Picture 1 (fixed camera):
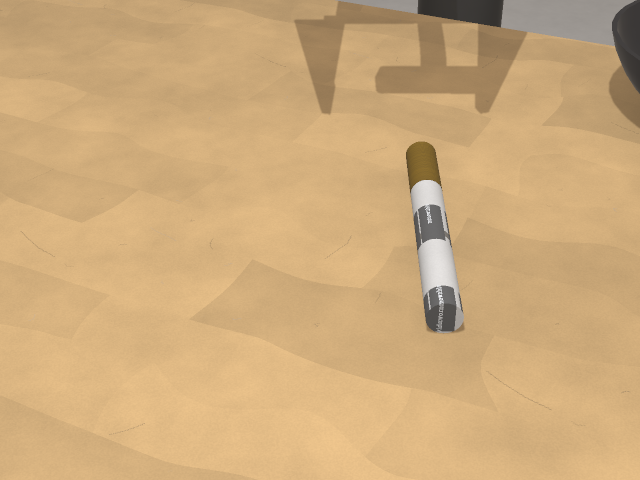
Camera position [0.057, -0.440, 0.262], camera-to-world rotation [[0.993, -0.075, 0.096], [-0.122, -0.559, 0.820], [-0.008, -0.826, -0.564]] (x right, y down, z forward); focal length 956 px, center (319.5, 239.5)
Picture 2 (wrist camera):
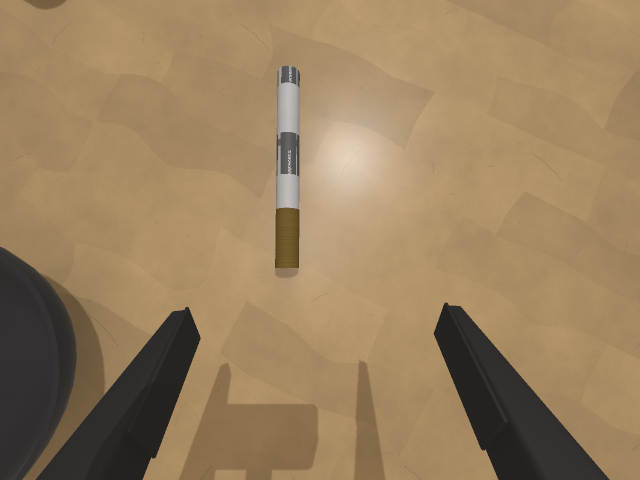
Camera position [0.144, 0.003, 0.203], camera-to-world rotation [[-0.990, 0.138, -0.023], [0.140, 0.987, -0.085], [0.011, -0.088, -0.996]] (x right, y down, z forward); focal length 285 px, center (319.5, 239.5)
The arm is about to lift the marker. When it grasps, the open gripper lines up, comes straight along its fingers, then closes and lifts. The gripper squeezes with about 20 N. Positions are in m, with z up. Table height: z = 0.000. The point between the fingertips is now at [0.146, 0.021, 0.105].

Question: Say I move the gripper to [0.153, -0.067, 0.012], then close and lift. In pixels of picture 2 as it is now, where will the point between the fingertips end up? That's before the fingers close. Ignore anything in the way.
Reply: [290, 165]

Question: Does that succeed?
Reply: Yes

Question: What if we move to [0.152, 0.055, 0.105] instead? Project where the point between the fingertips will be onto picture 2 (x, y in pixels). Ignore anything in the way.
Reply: [316, 427]

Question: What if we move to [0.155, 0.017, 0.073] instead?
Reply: [297, 299]

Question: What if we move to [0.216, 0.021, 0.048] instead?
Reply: [187, 318]

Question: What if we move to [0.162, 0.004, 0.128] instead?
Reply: [247, 278]

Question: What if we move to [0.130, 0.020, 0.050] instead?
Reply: [347, 293]

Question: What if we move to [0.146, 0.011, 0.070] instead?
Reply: [314, 282]

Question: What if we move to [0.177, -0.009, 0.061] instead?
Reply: [247, 250]

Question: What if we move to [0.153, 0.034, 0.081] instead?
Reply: [306, 341]
